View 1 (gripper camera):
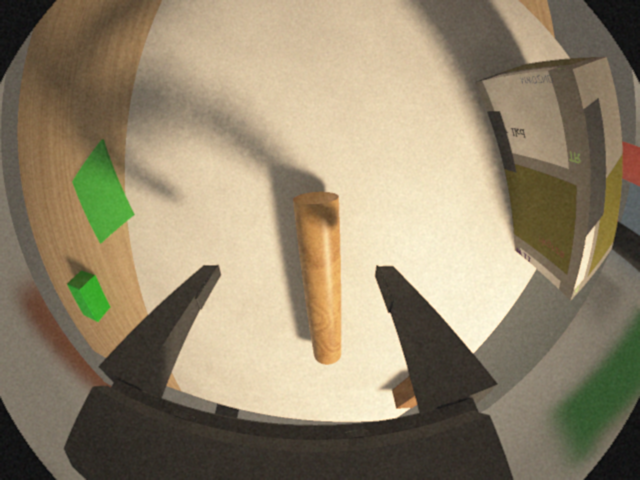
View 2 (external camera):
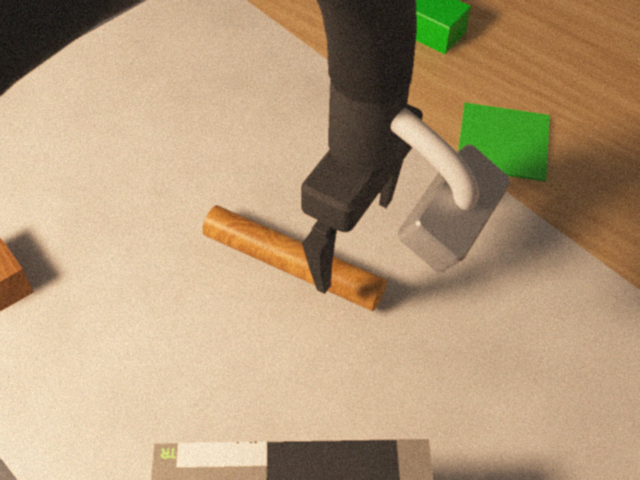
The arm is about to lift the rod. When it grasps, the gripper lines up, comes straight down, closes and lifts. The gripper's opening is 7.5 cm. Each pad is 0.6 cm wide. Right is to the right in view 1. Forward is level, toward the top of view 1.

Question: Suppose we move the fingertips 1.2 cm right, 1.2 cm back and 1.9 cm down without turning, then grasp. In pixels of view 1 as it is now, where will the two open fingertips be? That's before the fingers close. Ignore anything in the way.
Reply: (254, 268) and (384, 267)

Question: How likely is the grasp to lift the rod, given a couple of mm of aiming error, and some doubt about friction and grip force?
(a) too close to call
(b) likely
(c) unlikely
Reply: c

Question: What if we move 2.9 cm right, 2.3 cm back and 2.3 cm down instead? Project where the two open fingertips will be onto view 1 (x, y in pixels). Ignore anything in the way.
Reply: (286, 281) and (404, 279)

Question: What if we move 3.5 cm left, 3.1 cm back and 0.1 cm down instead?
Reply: (184, 308) and (302, 317)

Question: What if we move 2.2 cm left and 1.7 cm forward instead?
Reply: (175, 239) and (329, 239)

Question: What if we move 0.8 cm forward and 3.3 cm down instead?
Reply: (237, 228) and (363, 228)

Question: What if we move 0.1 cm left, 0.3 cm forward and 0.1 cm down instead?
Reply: (217, 264) and (372, 264)

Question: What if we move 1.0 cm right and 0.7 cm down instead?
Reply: (243, 262) and (391, 261)

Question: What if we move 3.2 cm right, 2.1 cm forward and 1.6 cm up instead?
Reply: (273, 247) and (461, 246)
